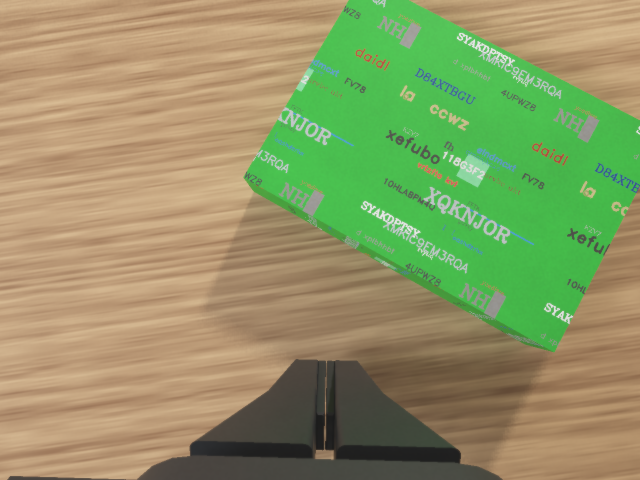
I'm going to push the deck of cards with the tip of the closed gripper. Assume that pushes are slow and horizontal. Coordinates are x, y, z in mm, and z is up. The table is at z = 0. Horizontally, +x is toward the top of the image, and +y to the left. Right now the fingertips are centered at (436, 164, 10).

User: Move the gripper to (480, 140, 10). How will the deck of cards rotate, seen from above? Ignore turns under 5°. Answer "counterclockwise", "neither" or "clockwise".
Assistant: neither

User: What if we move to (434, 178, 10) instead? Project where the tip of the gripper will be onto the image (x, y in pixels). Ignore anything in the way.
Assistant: (276, 383)

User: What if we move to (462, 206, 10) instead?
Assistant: (181, 280)

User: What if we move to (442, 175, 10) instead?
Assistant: (288, 353)
